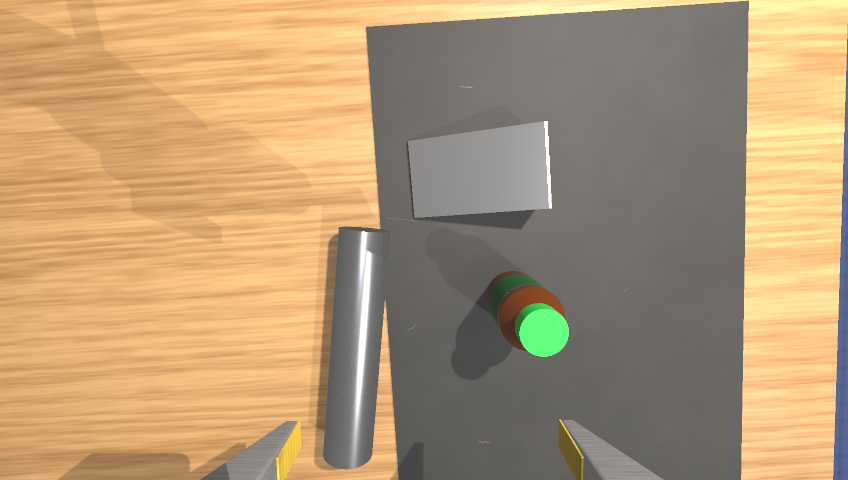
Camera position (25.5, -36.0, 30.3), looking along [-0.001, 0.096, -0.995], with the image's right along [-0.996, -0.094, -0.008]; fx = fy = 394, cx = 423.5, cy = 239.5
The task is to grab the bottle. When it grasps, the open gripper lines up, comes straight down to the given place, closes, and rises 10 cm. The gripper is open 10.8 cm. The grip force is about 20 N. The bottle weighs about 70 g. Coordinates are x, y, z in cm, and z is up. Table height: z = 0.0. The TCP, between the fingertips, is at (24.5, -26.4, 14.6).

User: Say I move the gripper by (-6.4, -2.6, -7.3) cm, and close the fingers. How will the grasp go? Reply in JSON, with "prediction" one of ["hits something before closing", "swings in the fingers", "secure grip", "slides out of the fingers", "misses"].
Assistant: {"prediction": "secure grip"}
